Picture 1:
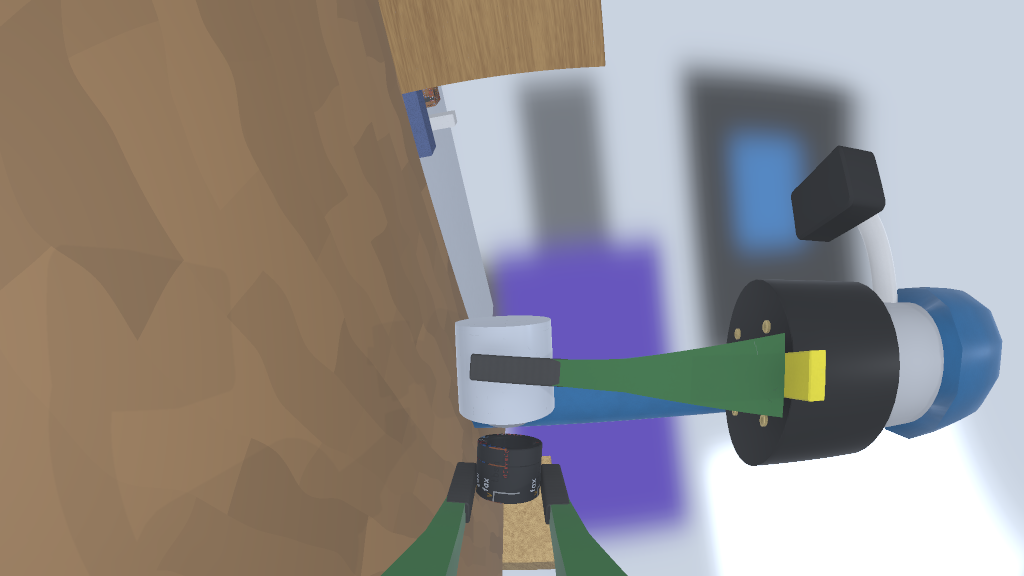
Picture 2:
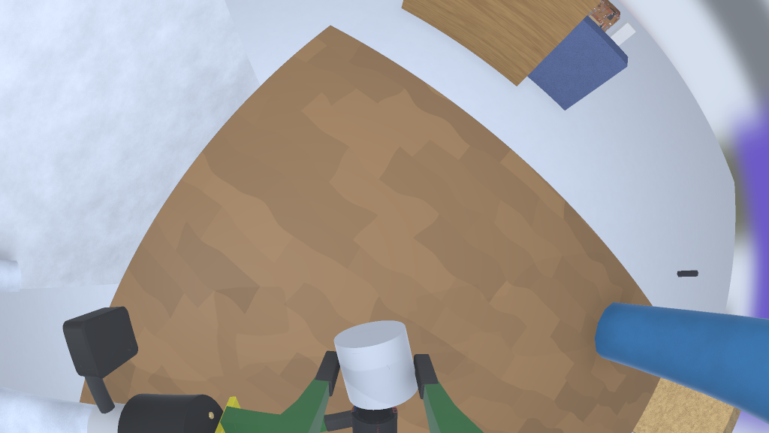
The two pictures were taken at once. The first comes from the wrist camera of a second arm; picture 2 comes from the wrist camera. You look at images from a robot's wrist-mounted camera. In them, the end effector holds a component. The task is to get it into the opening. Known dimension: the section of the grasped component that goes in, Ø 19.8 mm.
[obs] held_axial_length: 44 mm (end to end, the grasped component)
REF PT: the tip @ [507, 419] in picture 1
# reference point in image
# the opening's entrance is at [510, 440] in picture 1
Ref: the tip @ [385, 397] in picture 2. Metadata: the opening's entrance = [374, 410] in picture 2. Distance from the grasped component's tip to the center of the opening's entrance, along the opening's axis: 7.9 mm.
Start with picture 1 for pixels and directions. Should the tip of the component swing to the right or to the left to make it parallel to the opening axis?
Left

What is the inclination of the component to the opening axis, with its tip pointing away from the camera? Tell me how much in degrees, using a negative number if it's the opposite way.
+10

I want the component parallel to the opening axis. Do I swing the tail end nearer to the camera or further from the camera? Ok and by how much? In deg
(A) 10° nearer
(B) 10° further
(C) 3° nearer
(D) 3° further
B

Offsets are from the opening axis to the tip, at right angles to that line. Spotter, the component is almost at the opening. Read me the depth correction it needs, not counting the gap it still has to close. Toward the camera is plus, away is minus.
+7.2 mm

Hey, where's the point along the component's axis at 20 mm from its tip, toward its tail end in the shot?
[505, 376]

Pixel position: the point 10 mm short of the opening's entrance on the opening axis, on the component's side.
[511, 418]

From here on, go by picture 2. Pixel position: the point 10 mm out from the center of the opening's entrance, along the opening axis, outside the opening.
[374, 398]

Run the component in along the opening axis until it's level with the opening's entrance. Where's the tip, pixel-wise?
[385, 407]

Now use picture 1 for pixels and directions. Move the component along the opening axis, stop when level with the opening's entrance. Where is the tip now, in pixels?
[506, 436]

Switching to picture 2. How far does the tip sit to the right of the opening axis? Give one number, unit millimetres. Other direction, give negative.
+6.7

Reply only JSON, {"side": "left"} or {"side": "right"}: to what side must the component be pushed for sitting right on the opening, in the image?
{"side": "left"}
